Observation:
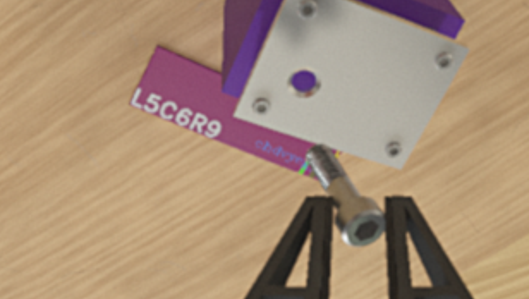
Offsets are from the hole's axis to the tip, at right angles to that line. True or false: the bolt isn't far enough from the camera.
False
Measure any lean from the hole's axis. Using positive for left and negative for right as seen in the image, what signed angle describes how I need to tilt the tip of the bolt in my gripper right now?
-13°
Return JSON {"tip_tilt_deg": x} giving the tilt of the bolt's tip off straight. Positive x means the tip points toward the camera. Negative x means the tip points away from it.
{"tip_tilt_deg": 4}
